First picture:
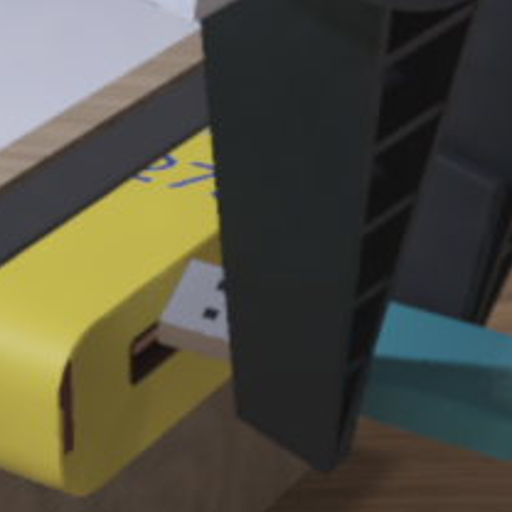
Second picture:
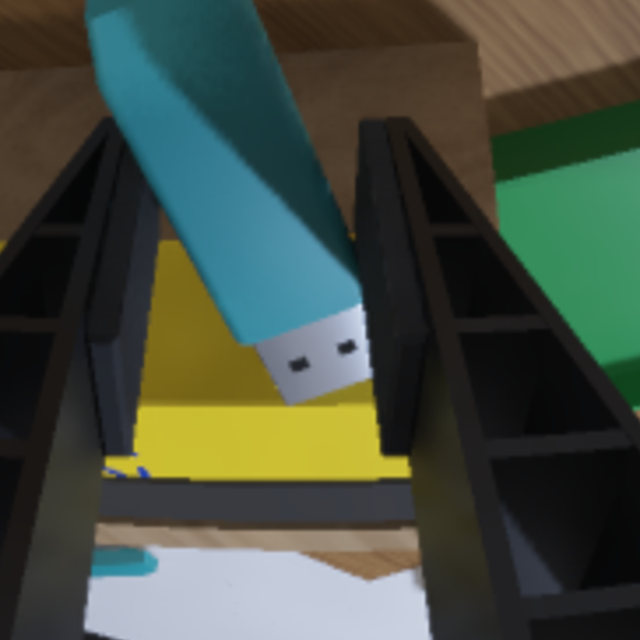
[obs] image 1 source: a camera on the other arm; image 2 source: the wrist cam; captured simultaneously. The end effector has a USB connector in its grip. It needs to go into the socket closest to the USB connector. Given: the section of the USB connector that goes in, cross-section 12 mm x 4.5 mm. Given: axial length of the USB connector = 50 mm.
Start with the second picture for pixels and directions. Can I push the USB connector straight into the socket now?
Not yet. Swing the USB connector's back end 11° right and 11° closer to the camera, pivoting on its tip. Twist it 14° clockwise, as seen from its back end. Shift the USB connector 0.6 mm left and 8.8 mm farther from the camera. Then push it straight in.
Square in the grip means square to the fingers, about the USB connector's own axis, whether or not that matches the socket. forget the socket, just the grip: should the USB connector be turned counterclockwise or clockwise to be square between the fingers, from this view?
clockwise
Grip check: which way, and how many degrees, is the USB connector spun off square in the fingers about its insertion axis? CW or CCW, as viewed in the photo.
CCW 7°
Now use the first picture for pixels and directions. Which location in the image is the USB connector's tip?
(173, 299)
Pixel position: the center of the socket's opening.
(159, 342)
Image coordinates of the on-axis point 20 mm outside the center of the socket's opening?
(295, 384)
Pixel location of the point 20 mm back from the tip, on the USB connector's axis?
(327, 344)
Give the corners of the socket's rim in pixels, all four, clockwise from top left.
(132, 345), (184, 305), (184, 339), (133, 380)
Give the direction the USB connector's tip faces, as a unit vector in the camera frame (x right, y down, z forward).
[-0.88, -0.26, 0.40]
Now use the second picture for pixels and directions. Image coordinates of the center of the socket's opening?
(323, 331)
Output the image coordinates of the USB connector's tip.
(336, 375)
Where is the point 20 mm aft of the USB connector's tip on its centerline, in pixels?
(272, 244)
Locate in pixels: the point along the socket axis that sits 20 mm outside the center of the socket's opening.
(302, 220)
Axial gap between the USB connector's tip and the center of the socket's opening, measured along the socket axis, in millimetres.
3.7 mm
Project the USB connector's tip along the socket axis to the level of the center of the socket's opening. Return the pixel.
(339, 392)
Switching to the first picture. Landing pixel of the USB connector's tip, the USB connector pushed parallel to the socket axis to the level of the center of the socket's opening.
(149, 292)
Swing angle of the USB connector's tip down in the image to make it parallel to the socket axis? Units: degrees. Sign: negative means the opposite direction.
0
